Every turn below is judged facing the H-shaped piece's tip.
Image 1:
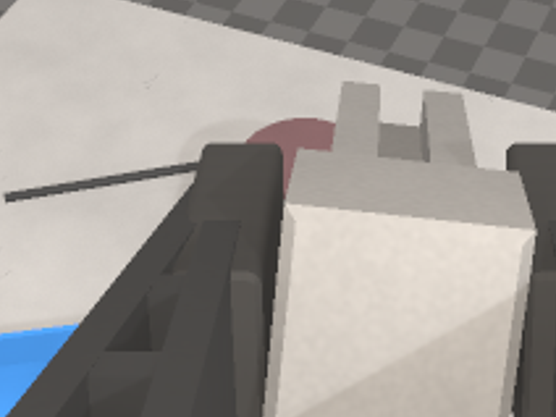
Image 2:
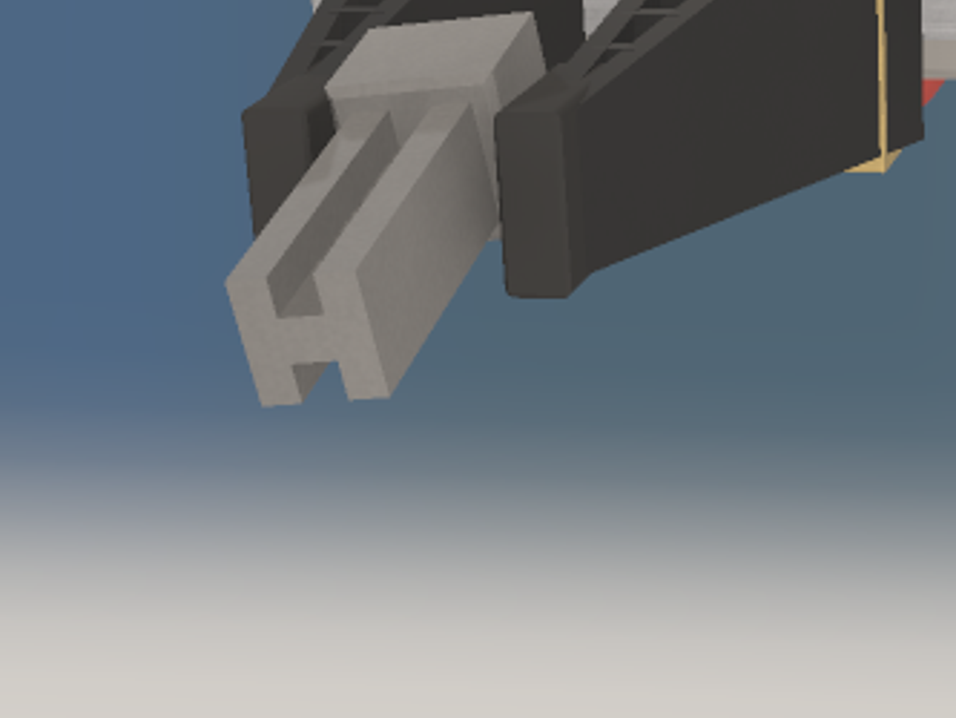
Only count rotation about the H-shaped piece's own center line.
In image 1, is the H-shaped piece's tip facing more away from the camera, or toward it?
away

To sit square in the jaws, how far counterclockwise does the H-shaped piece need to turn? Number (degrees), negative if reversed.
-6.4
